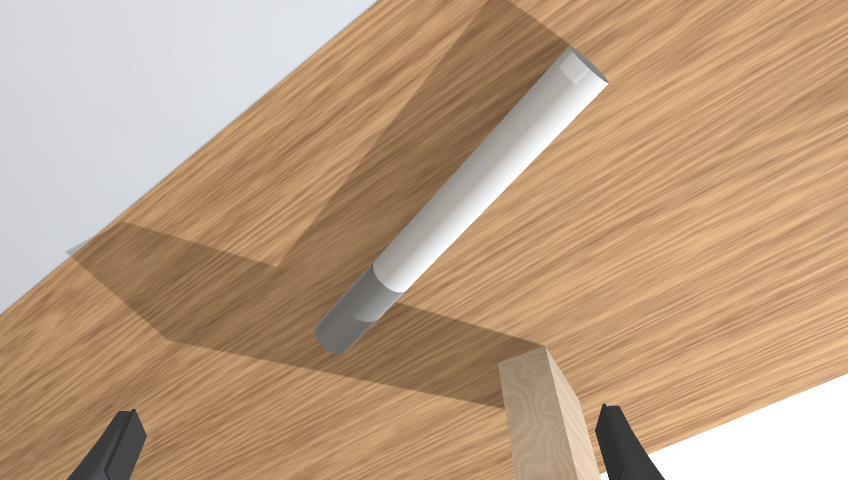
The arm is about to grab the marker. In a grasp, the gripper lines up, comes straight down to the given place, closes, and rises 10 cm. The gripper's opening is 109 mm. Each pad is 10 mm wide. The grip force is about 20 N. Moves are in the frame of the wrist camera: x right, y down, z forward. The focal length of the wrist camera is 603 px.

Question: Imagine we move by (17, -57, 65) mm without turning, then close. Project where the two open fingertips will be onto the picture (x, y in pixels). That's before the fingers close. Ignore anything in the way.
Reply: (278, 201) and (591, 200)

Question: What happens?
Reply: It's held firmly, and lifts cleanly.

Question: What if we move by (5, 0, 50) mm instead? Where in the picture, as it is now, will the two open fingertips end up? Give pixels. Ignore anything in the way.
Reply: (230, 375) and (570, 372)

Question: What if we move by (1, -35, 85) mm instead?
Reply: (249, 260) and (536, 258)

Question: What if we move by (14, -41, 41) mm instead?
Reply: (251, 245) and (606, 243)

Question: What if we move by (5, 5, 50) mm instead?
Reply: (230, 391) and (569, 387)
